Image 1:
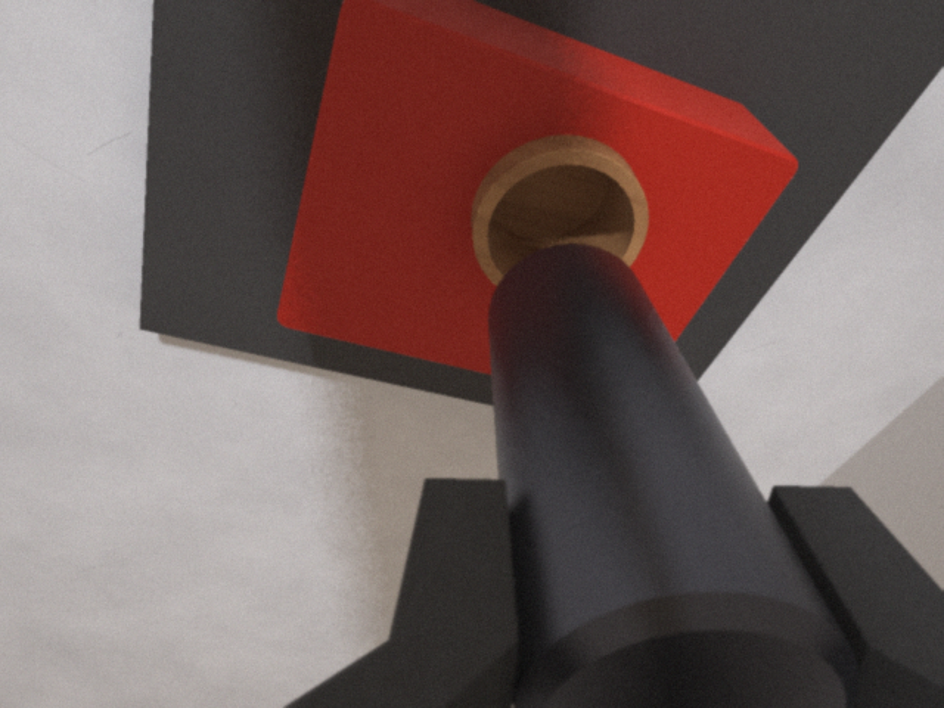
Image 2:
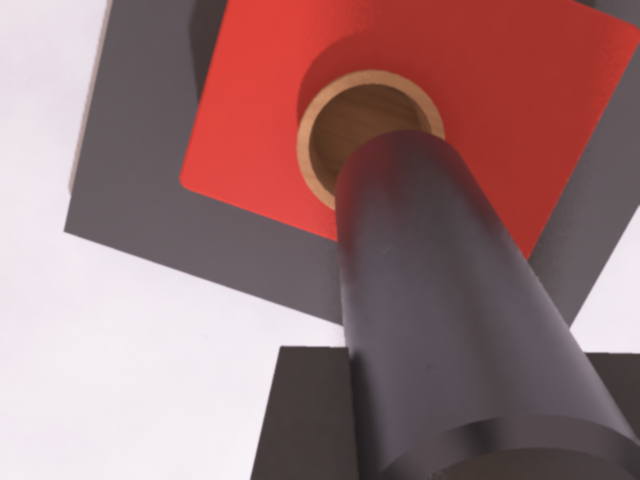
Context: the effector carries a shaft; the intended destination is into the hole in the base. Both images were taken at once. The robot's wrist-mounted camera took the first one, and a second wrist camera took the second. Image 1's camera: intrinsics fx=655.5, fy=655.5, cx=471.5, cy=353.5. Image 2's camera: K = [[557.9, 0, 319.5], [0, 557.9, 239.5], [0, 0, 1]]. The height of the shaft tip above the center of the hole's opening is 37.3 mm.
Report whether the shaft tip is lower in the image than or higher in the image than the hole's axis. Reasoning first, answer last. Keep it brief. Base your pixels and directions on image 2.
Tip at (401, 191), hole at (370, 148)
Gap along the axis ≈ 37.3 mm
Pushed straight in, it lands at (388, 161)
Its miss has a component of 13.6 px toward the bottom of the picture
Scale that way ≈ 3.4 px/mm
Offset = 13.6 / 3.4 = 4.0 mm
Final answer: lower
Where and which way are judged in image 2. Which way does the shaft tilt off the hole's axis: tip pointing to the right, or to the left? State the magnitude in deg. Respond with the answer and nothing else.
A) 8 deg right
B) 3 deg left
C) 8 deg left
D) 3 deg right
B
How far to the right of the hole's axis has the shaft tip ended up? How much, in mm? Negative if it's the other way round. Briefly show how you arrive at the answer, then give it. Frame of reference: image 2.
Tip at (401, 191), hole at (370, 148)
Gap along the axis ≈ 37.3 mm
Pushed straight in, it lands at (388, 161)
Its miss has a component of 18.2 px to the right
Scale that way ≈ 3.42 px/mm
Offset = 18.2 / 3.42 = 5.3 mm
Final answer: 5.3
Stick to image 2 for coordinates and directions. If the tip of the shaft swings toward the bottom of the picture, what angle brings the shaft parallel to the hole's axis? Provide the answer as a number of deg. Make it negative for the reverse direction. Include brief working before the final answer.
Tip at (401, 191)
50 mm back along its center line: (444, 328)
If it were straight, that would be at (435, 272)
The difference has a component of 59.3 px toward the bottom of the picture
At about 6.12 px/mm, that's 59.3 / 6.12 = 9.7 mm
Its tail end leans asin(9.7 / 50) = 11° that way, so its tip points toward the top of the picture
Final answer: 11
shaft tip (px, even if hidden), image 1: (565, 313)
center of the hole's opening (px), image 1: (560, 234)
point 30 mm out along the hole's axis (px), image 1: (582, 307)
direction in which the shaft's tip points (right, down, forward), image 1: [-0.01, -0.50, 0.87]
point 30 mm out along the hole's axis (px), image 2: (376, 168)
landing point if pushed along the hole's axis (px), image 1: (540, 220)
